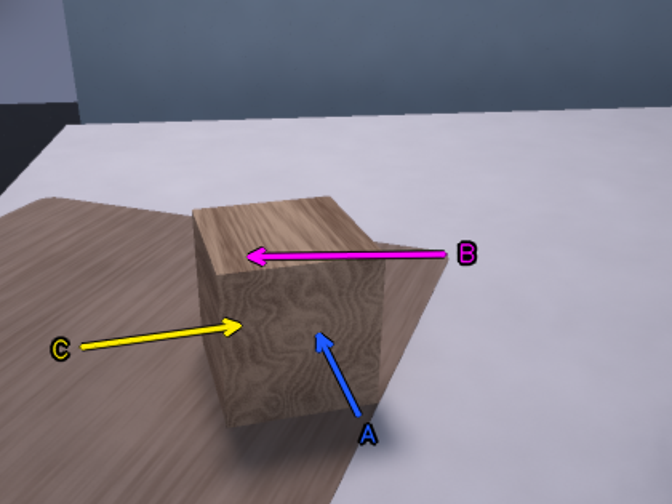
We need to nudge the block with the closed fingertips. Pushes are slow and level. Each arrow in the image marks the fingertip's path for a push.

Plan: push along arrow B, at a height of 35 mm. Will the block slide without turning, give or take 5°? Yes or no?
No
